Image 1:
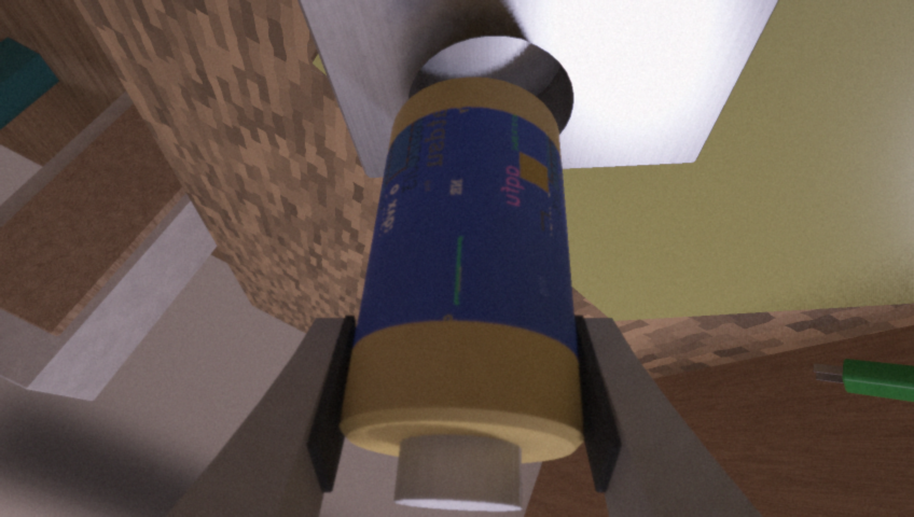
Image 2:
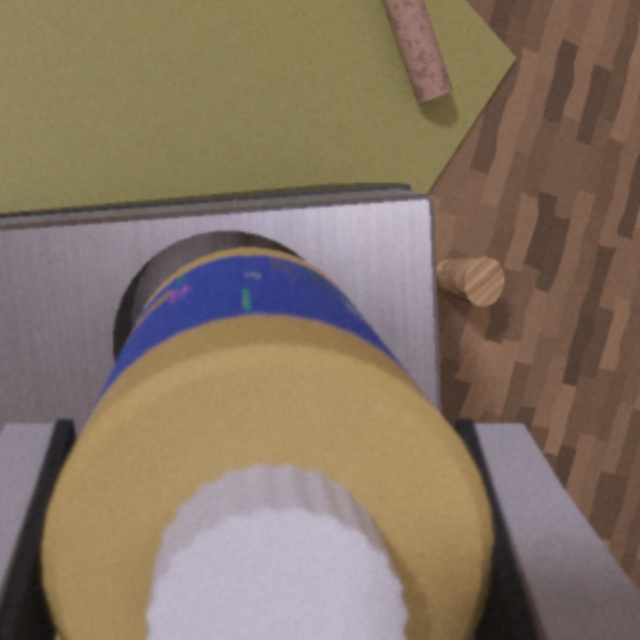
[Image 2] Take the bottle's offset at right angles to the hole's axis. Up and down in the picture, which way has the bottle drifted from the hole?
Down
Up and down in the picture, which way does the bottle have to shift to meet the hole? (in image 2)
Up
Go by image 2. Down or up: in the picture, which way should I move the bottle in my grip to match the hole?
up
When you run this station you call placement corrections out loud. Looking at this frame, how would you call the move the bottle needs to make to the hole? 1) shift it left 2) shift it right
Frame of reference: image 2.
1
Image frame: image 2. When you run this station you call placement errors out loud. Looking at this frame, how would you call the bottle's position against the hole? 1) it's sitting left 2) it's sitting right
2
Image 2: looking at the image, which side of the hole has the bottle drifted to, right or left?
right
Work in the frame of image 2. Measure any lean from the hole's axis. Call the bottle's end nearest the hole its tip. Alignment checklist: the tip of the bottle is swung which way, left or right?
left
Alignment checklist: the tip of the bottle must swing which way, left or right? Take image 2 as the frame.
right
